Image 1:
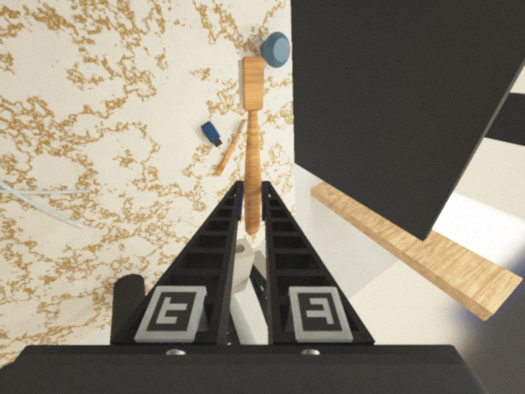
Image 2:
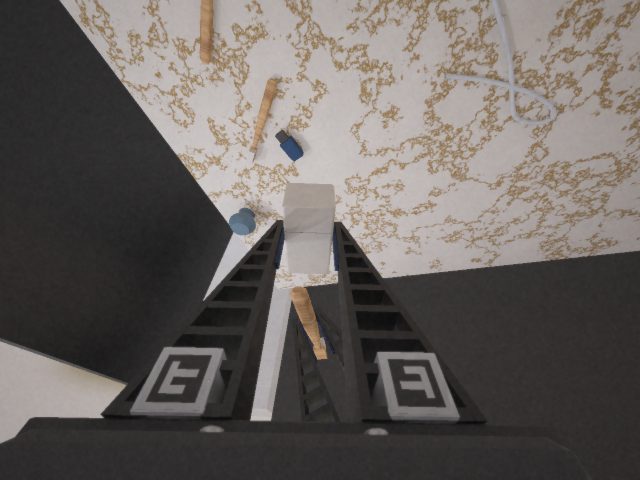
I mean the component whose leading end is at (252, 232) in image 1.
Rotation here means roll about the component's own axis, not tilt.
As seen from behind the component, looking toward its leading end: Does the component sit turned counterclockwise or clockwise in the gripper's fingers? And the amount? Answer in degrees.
24° counterclockwise

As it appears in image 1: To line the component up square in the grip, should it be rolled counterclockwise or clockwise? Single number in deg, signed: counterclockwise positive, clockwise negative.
-24

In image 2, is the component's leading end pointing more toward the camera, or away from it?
toward

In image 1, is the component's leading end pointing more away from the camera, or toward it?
away
